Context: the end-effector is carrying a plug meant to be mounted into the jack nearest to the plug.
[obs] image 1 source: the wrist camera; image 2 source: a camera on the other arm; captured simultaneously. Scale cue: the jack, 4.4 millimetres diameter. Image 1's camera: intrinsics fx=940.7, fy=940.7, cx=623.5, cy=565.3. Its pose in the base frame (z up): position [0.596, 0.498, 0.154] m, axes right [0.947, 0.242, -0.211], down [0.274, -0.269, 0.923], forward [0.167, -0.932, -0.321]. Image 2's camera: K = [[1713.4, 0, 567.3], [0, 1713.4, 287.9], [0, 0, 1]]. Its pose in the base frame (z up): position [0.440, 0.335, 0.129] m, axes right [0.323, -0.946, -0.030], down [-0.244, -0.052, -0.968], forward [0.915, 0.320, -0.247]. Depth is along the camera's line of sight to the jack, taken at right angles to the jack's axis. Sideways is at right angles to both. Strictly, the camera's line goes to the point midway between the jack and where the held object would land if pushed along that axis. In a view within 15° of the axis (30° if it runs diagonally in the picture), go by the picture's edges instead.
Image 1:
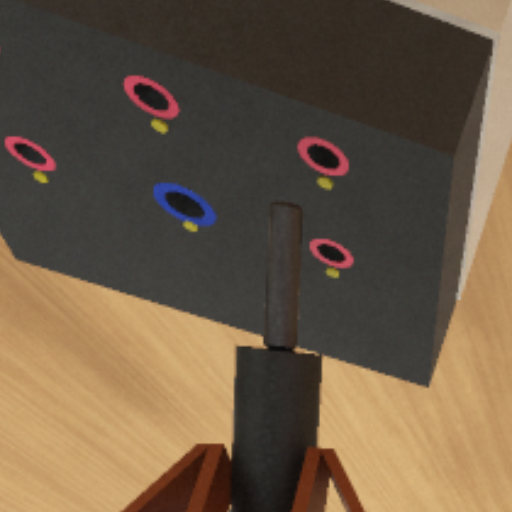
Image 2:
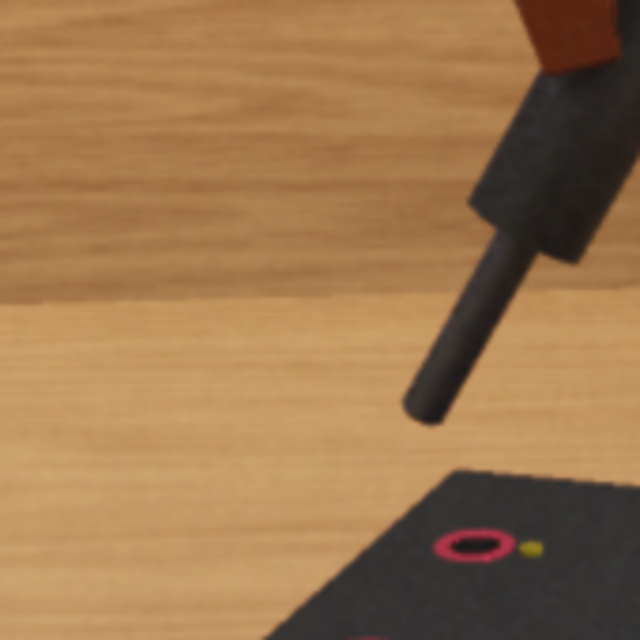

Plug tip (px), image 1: (286, 203)
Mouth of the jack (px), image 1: (323, 156)
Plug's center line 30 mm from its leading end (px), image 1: (275, 444)
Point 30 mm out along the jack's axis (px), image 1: (246, 349)
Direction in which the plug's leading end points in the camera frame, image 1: [0.12, -0.97, -0.20]
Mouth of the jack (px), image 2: (474, 545)
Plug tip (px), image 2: (418, 417)
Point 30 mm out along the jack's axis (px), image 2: (458, 196)
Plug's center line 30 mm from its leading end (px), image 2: (596, 102)
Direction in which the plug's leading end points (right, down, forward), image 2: [-0.49, 0.85, 0.20]
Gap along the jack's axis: 11 mm
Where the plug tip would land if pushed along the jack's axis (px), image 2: (425, 544)
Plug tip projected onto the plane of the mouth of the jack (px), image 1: (315, 132)

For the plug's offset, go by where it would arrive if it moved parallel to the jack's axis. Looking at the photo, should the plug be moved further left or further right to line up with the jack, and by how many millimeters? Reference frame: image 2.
Further right, 4 mm

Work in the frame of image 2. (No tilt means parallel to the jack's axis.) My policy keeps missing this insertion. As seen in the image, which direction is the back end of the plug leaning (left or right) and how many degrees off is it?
Right, 31 degrees

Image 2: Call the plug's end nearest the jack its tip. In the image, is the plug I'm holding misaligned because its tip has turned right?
No

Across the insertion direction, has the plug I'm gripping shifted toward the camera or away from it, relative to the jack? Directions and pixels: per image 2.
It has shifted away from the camera.

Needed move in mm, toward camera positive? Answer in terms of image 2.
1 mm
